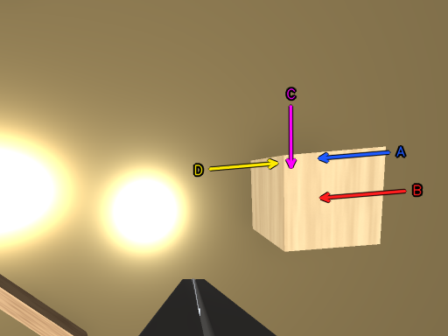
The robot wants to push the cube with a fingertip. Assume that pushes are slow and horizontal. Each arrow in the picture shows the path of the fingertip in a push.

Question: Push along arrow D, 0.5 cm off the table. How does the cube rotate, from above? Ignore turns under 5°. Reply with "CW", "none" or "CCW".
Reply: CW
